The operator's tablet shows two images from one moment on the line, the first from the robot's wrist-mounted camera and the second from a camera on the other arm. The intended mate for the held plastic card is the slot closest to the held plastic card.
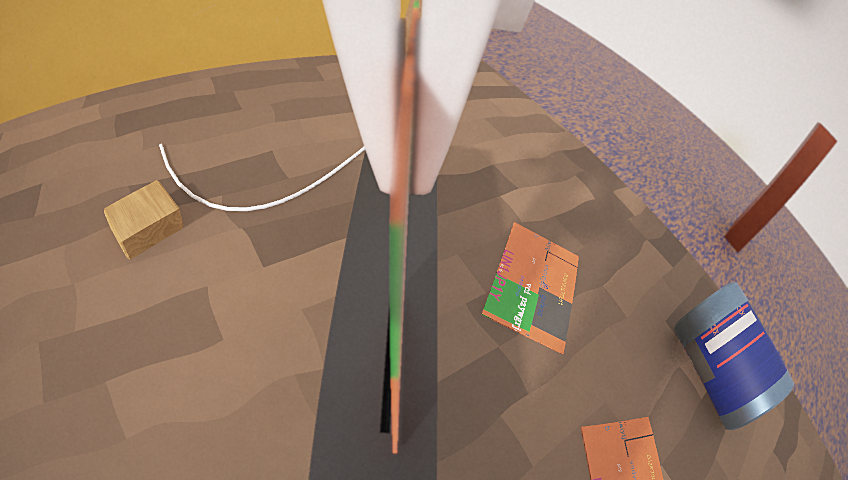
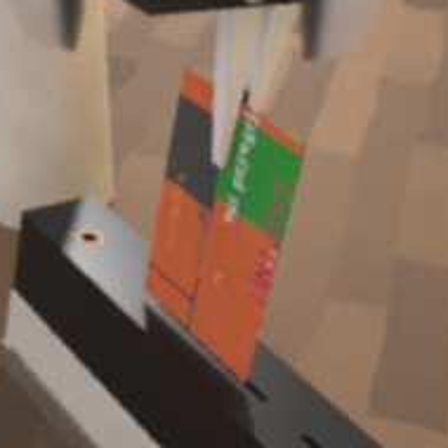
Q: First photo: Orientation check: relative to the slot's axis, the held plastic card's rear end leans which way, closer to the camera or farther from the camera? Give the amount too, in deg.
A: 0 deg
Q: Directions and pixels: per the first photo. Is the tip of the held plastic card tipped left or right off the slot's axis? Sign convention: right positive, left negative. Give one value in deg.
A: -1
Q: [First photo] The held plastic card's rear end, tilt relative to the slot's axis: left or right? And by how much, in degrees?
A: 1 deg right
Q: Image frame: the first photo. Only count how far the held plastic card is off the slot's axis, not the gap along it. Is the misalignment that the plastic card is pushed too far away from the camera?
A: No
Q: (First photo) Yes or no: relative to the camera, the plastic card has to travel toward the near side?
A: No
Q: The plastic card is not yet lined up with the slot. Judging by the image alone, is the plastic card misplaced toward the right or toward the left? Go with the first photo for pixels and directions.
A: Toward the right
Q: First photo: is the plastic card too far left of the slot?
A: no
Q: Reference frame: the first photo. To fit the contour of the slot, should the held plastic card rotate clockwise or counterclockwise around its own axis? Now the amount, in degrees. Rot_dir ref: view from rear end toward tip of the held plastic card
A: 1 deg clockwise
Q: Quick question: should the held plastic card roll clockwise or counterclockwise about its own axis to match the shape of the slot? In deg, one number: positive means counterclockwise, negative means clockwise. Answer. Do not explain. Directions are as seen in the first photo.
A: -1
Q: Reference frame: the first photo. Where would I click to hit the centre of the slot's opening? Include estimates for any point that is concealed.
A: [390, 342]
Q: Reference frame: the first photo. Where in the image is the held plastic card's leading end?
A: [398, 360]
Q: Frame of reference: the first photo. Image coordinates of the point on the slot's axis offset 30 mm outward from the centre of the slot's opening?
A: [388, 285]
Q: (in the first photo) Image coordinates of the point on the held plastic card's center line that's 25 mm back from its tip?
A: [400, 315]
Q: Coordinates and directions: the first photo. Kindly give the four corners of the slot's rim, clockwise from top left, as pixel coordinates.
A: [392, 268], [400, 269], [389, 433], [379, 432]
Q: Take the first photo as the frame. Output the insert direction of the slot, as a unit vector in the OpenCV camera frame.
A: [-0.05, 0.67, 0.74]
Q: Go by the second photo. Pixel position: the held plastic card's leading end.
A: [192, 333]
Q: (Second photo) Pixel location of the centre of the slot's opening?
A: [210, 349]
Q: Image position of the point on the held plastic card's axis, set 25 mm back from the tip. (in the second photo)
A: [205, 272]
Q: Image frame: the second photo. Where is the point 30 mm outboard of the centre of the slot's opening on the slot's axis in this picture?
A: [227, 275]
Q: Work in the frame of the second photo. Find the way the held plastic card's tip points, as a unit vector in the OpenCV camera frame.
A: [-0.19, 0.86, 0.46]
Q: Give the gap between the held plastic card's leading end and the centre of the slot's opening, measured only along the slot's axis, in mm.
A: 3
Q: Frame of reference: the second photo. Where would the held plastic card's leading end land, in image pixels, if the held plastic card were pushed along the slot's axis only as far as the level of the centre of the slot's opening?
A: [190, 339]
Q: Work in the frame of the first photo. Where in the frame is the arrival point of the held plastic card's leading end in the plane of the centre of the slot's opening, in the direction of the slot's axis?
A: [398, 364]
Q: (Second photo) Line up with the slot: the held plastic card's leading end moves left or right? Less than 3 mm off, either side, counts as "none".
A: right
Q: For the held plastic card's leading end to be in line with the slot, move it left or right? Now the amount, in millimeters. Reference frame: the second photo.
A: 7 mm right
